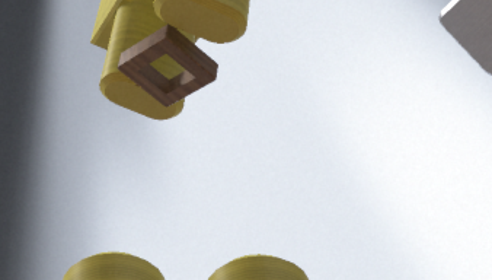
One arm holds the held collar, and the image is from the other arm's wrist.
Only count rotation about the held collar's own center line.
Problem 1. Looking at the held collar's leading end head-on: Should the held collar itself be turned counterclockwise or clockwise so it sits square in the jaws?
Counterclockwise
